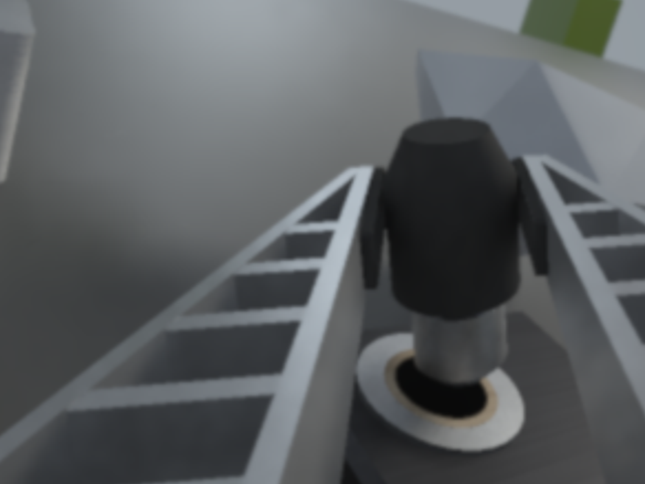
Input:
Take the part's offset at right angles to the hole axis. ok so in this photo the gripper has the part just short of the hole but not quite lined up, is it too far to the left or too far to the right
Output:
too far to the right
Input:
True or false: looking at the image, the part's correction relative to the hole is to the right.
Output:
False
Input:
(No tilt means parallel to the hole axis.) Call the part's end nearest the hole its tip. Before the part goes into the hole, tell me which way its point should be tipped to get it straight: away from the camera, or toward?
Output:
Toward
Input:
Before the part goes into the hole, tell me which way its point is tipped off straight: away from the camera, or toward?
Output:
Away
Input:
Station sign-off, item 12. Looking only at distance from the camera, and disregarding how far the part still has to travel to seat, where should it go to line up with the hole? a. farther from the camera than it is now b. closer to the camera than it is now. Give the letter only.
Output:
b
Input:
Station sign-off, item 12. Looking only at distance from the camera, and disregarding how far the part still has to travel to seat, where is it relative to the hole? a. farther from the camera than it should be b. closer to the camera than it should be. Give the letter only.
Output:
a
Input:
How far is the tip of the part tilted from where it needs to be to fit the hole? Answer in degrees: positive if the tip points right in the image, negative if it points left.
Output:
+20°
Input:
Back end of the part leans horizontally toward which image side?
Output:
Left
